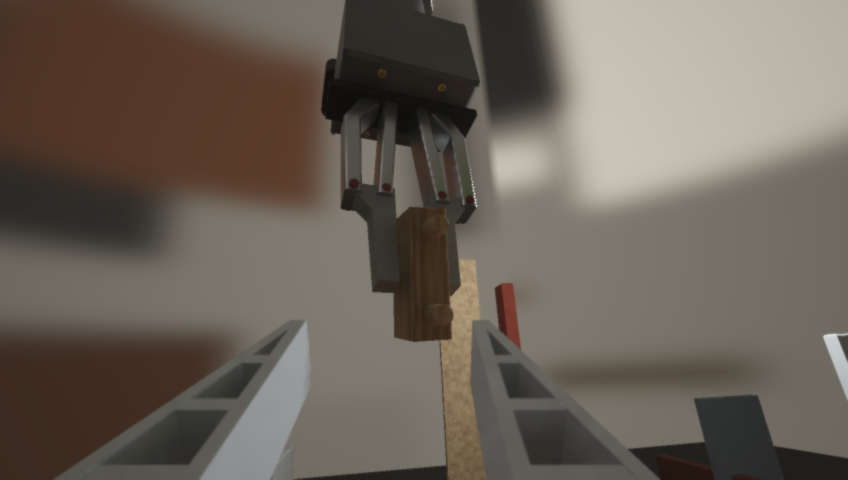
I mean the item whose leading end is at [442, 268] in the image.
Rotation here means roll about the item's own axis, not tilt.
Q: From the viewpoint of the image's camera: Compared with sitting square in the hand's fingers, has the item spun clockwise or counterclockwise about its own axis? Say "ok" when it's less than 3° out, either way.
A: counterclockwise

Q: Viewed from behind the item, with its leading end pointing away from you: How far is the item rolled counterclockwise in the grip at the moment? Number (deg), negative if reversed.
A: -4

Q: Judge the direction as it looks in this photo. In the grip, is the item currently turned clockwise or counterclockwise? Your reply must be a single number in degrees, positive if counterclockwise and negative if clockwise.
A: 4

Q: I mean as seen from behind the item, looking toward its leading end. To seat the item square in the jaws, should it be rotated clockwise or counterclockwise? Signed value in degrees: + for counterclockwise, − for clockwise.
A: 4
